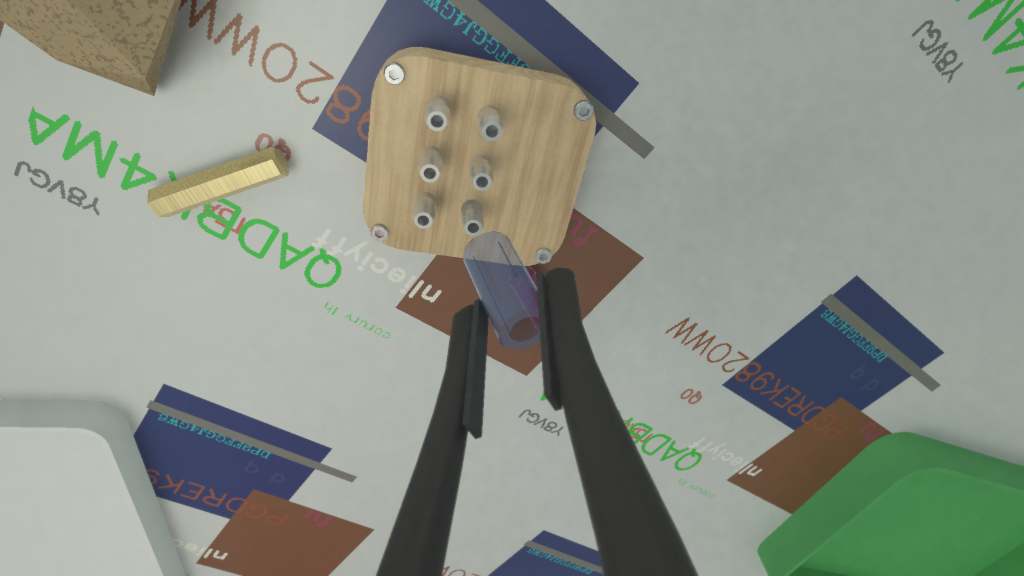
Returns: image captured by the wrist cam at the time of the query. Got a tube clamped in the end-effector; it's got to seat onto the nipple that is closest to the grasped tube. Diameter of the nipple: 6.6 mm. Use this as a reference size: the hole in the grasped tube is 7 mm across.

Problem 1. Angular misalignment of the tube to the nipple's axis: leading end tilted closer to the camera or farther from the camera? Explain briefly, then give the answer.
Leading end at (487, 251)
20 mm back along its center line: (517, 311)
If it were straight, that would be at (492, 301)
The difference has a component of 15.1 px farther from the camera
At about 3.97 px/mm, that's 15.1 / 3.97 = 3.8 mm
Its rear end leans asin(3.8 / 20) = 11° that way, so its leading end points closer to the camera
Answer: Closer
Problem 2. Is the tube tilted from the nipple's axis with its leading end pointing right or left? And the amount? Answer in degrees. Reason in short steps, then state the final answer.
Leading end at (487, 251)
20 mm back along its center line: (517, 311)
If it were straight, that would be at (492, 301)
The difference has a component of 23.9 px right
At about 4.91 px/mm, that's 23.9 / 4.91 = 4.9 mm
Its rear end leans asin(4.9 / 20) = 14° that way, so its leading end points left
Answer: 14° left
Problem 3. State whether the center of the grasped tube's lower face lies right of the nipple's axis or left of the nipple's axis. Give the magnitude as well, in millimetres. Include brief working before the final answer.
Leading end at (487, 251), nipple at (482, 182)
Gap along the axis ≈ 30.9 mm
Pushed straight on, it lands at (481, 195)
Its miss has a component of 2.0 px left
Scale that way ≈ 3.64 px/mm
Offset = 2.0 / 3.64 = 0.5 mm
Answer: 0.5 mm left
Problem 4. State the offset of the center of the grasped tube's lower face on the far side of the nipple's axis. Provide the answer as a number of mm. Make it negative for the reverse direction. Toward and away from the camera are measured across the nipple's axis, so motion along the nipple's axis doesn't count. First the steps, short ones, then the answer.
Leading end at (487, 251), nipple at (482, 182)
Gap along the axis ≈ 30.9 mm
Pushed straight on, it lands at (481, 195)
Its miss has a component of 13.4 px farther from the camera
Scale that way ≈ 3.39 px/mm
Offset = 13.4 / 3.39 = 4.0 mm
Answer: 4.0
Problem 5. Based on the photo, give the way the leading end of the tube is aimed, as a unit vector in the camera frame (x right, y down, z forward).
[-0.34, -0.66, 0.67]
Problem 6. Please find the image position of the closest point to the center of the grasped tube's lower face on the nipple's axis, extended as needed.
(488, 236)
